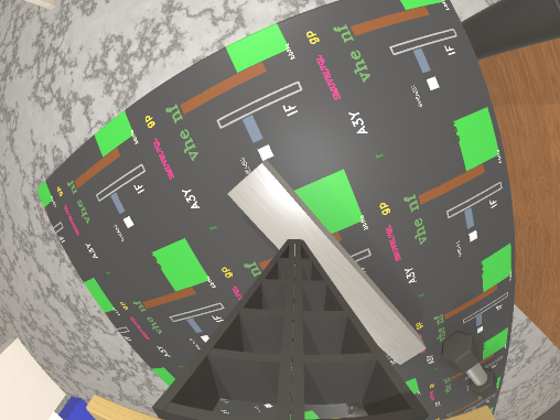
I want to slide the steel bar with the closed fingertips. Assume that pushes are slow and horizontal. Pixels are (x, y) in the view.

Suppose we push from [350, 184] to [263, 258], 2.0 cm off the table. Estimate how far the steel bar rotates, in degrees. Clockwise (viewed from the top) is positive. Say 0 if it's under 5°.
-23
